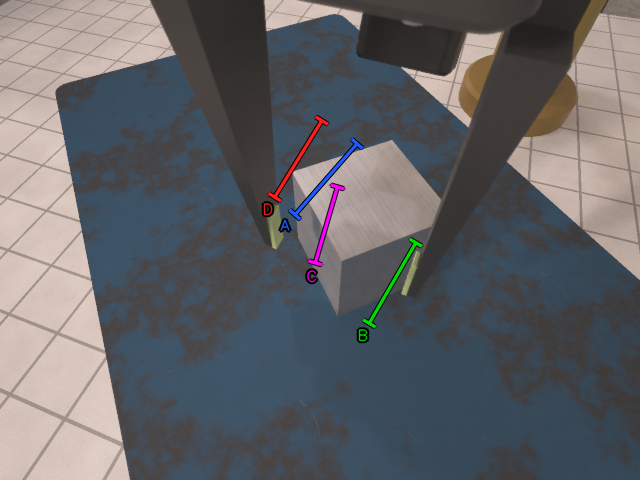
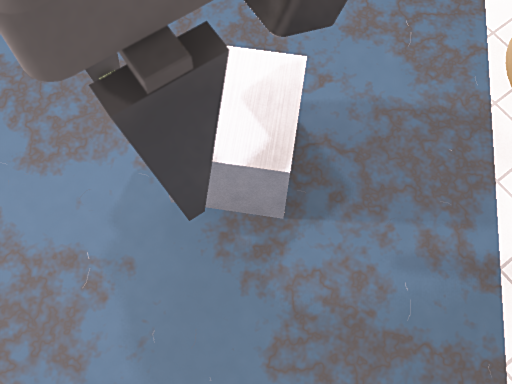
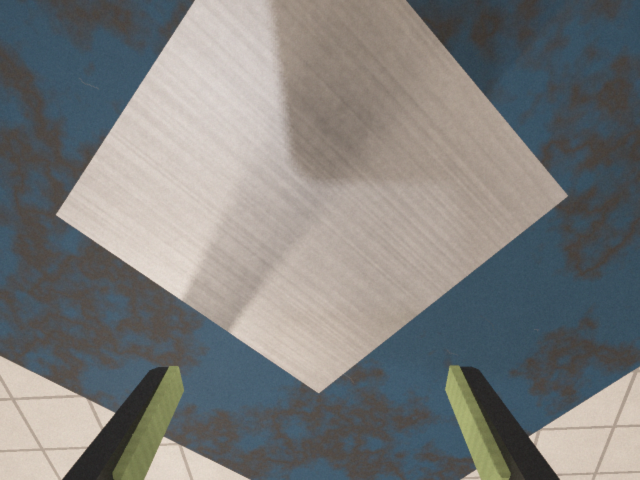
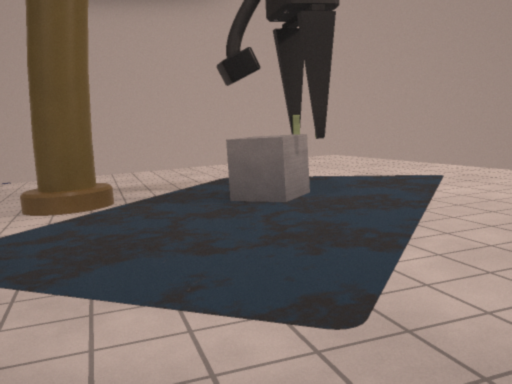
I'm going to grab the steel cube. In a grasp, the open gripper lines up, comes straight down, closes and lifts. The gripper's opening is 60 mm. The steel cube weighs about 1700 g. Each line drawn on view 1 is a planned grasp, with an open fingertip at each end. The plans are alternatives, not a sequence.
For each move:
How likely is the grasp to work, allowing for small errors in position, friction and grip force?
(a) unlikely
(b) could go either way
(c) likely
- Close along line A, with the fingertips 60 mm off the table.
a
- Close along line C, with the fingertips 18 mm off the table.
a
